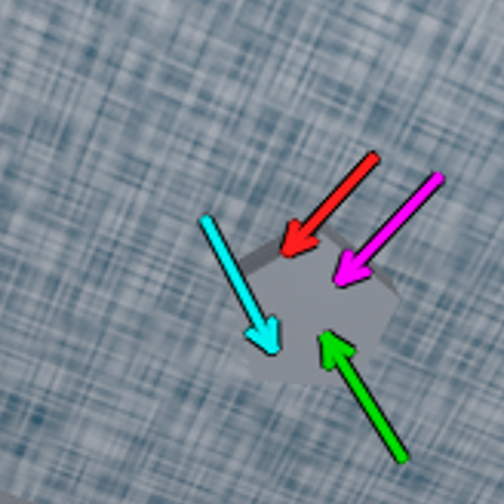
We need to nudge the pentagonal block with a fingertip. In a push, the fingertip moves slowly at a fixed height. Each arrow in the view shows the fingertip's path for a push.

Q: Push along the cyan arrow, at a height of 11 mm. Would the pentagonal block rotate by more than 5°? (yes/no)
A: yes
